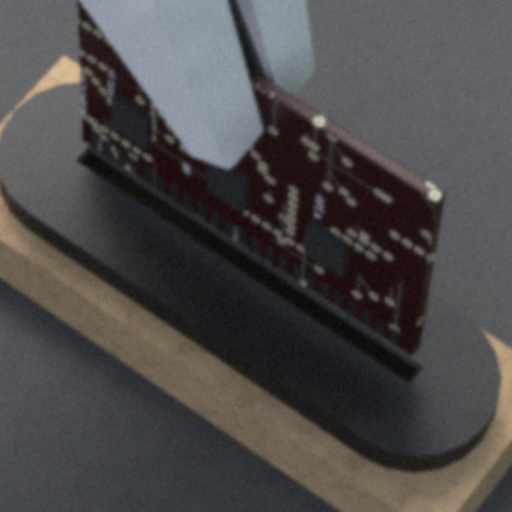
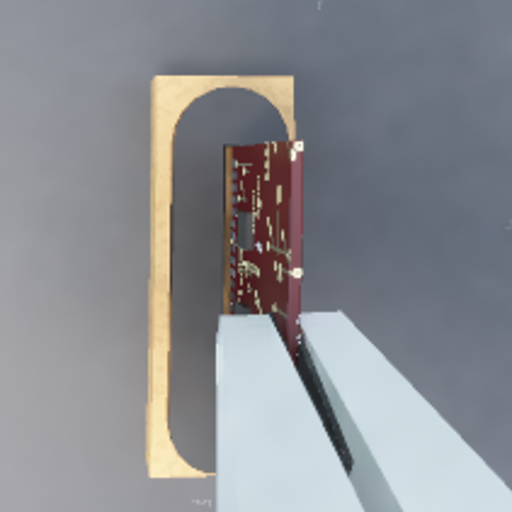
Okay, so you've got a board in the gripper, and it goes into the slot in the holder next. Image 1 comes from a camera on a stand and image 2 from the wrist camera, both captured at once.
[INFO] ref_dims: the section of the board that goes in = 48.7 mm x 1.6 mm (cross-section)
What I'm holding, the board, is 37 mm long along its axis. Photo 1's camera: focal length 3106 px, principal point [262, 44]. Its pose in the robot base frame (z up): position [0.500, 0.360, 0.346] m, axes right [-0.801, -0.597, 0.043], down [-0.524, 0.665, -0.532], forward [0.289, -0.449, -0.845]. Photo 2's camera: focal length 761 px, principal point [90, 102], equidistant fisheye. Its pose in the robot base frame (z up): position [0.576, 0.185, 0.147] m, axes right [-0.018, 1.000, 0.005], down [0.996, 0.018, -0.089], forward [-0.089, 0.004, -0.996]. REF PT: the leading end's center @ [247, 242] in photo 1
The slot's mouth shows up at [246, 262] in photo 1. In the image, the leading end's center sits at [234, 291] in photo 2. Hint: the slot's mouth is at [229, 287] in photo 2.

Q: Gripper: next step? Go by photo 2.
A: It's lined up and straight, so guide it straight in.
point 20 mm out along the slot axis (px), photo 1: [253, 179]
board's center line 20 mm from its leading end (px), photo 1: [252, 158]
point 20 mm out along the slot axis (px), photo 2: [254, 307]
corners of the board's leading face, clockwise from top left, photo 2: [231, 149], [241, 149], [233, 425], [224, 425]
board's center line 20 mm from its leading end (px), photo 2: [261, 314]
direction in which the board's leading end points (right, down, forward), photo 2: [-0.01, 0.08, 1.00]
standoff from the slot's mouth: 4.7 mm
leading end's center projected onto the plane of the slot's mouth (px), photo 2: [229, 287]
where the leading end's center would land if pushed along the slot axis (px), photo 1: [246, 261]
